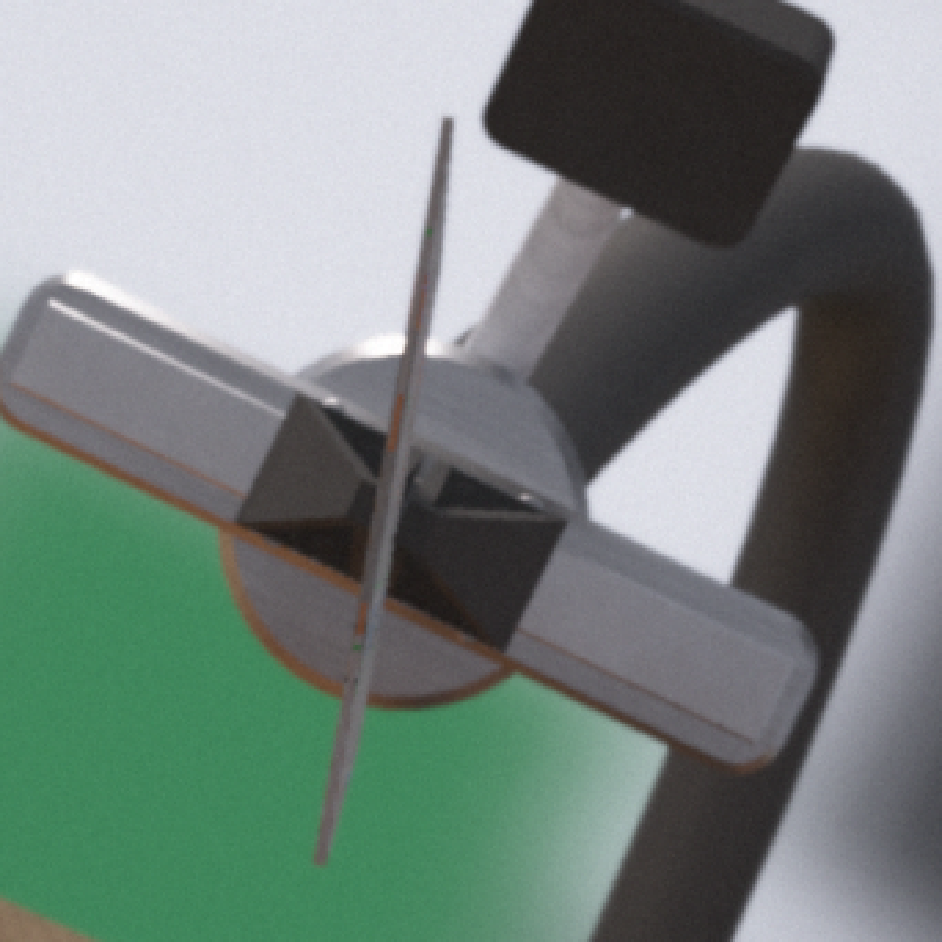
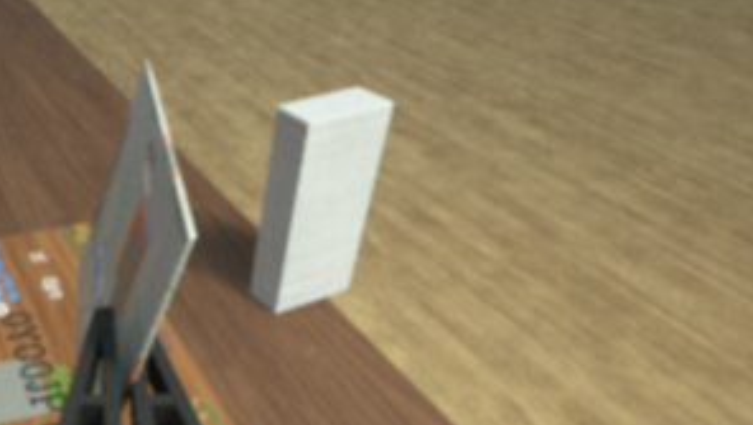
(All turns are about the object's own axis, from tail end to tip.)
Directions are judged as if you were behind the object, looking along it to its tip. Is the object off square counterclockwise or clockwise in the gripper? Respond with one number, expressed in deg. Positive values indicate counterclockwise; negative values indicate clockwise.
-16.0
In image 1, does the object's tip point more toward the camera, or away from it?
Toward
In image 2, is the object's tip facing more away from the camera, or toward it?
Away
